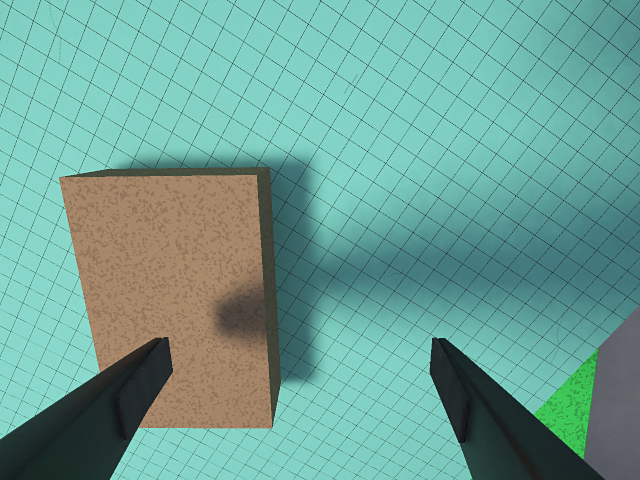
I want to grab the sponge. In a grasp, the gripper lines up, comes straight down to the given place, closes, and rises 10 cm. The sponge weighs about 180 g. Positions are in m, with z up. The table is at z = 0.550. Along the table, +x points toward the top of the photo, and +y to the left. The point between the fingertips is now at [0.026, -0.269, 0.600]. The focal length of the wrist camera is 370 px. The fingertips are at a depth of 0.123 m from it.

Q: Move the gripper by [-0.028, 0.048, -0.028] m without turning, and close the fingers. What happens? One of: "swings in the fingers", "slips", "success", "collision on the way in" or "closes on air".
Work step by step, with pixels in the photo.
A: Open fingertips: [94, 372] and [293, 373]
Their height above the table: 0.022 m
Way in: clear.
The fingers overlap it by 0.008 m from their tips.
Width at the pads: 0.068 m
Once gripped, the pads press on it head-on.
Weight: about 180 g
Center of mass: [189, 298], 0.031 m horizontally from the middle of where it's gripped
The pads can hold that.
Answer: success
